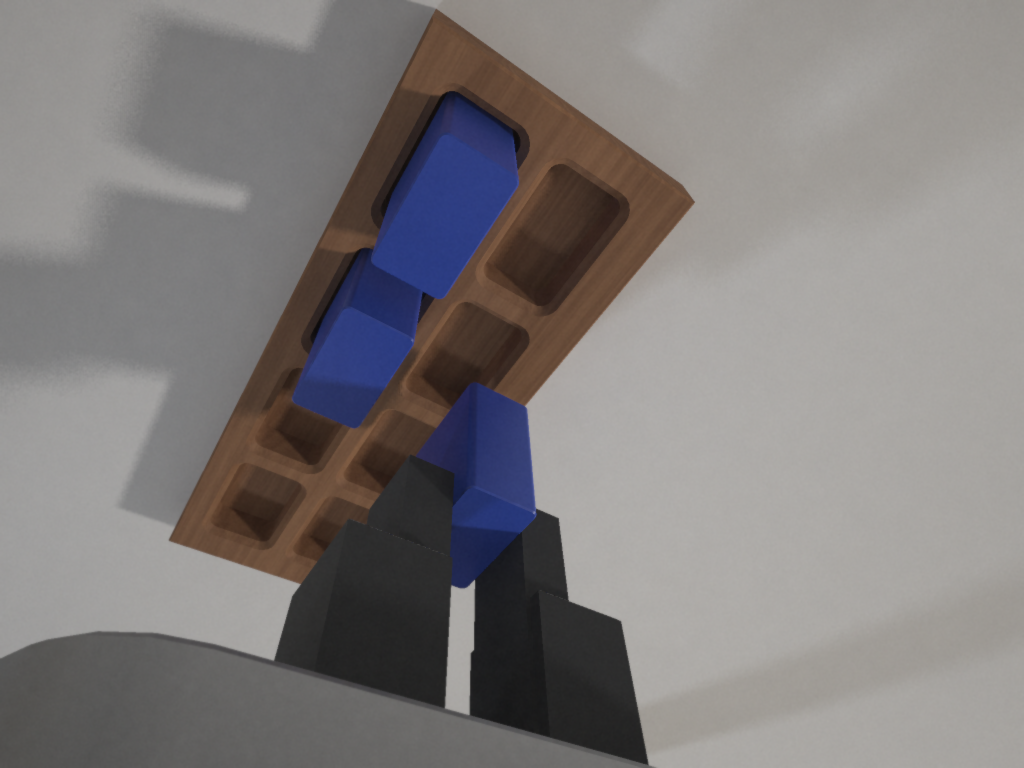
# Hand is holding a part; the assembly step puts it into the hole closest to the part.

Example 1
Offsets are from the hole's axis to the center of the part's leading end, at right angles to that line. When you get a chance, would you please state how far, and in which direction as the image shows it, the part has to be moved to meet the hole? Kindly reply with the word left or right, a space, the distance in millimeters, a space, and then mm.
left 3.0 mm

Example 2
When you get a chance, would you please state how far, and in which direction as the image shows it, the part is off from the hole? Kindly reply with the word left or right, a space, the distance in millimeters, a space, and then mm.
right 3.0 mm

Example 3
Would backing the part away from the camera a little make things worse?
Yes

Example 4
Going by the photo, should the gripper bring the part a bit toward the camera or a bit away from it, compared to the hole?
A bit toward the camera, 10.7 mm.
